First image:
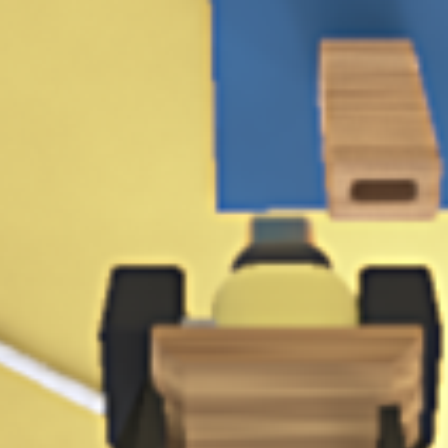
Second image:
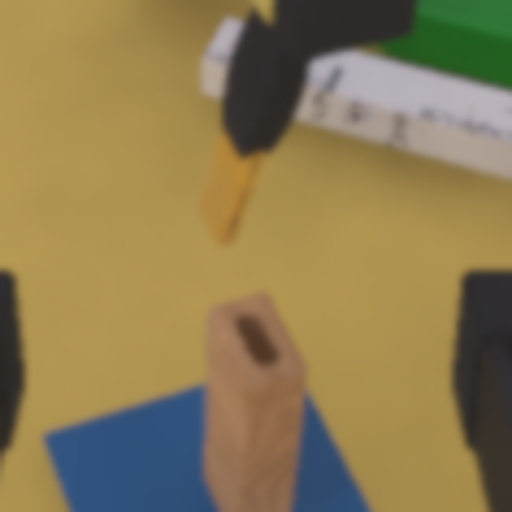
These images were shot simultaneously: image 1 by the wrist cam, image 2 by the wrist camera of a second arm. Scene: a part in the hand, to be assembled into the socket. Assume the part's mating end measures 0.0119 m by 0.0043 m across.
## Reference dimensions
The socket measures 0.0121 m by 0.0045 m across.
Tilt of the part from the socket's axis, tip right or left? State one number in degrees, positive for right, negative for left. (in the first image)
-2
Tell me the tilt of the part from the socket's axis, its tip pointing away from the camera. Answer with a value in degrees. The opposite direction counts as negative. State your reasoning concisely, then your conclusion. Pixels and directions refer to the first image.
If it were straight, the part would be seen about 29° from end-on
It's seen about 14° from end-on
Its tail end leans 29 - 14 = 15° closer to the camera, so its tip points farther from the camera
Answer: 15
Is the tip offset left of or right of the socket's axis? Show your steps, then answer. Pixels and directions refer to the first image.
Tip at [279, 227], socket at [384, 192]
Gap along the axis ≈ 11.2 mm
Pushed straight in, it lands at [279, 196]
Its miss has a component of 105.1 px left
Scale that way ≈ 5.74 px/mm
Offset = 105.1 / 5.74 = 18.3 mm
Answer: Left
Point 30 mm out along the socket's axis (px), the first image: [398, 281]
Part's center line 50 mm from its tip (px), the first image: [283, 322]
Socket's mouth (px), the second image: [256, 337]
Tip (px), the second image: [215, 223]
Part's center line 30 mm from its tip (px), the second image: [261, 89]
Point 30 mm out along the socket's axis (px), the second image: [264, 221]
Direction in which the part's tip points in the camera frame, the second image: [-0.26, 0.67, 0.70]
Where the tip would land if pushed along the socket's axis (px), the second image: [214, 264]
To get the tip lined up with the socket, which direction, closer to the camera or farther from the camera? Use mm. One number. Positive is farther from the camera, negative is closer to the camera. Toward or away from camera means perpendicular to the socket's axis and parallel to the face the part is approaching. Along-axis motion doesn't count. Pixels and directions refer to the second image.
-16.5
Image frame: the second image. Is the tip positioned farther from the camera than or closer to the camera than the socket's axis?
Farther
